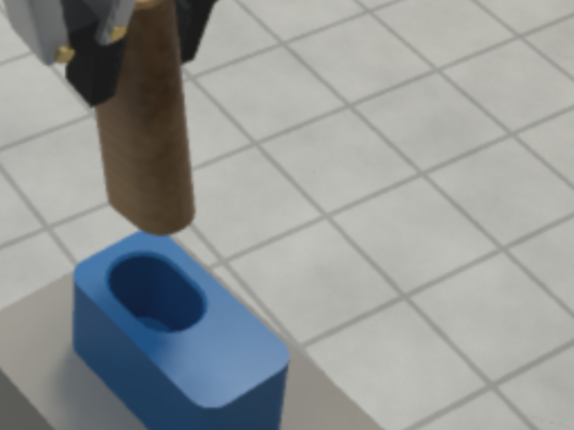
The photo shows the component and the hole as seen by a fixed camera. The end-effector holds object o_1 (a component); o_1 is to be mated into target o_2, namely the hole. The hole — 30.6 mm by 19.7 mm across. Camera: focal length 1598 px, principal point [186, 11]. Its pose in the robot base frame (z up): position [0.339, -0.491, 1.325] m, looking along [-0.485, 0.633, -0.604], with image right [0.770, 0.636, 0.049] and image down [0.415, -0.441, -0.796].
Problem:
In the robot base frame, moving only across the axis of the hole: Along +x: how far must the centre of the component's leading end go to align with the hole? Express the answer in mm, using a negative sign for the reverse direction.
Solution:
5
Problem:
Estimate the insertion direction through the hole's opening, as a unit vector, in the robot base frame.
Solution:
[0.00, 0.00, -1.00]
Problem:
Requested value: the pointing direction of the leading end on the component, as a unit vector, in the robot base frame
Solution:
[0.13, 0.04, -0.99]
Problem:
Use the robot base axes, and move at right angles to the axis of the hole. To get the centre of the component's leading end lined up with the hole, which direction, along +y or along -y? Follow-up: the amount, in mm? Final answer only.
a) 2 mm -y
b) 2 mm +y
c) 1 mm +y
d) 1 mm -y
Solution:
a
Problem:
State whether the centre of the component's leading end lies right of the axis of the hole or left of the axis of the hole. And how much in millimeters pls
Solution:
left, 2 mm
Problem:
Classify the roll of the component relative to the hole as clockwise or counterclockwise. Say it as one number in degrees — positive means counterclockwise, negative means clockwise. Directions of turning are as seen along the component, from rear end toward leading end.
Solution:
0
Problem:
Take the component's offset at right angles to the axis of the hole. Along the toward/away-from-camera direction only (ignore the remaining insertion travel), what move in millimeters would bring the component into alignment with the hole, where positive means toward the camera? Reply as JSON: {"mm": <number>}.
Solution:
{"mm": 5}
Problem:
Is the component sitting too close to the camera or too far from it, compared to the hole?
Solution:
Too far
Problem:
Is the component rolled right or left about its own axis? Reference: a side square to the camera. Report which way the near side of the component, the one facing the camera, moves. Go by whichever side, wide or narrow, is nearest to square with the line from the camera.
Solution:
right
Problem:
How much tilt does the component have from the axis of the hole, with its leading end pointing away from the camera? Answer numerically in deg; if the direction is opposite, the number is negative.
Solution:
-3
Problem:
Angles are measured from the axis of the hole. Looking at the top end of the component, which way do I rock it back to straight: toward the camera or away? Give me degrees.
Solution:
Toward the camera, 3°
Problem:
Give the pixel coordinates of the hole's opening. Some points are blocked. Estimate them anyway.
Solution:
[156, 290]
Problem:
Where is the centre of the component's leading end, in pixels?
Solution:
[151, 207]
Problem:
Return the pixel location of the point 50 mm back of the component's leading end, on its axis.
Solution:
[133, 57]
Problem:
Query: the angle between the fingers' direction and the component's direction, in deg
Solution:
18 degrees
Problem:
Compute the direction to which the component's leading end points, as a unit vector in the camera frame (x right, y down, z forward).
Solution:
[0.08, 0.82, 0.56]
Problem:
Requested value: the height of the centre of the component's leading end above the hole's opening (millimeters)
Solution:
27 mm
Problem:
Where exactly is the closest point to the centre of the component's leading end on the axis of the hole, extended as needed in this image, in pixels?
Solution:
[159, 220]
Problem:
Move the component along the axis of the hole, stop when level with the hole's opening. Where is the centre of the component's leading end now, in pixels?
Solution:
[147, 277]
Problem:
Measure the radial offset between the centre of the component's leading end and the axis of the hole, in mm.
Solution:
6 mm
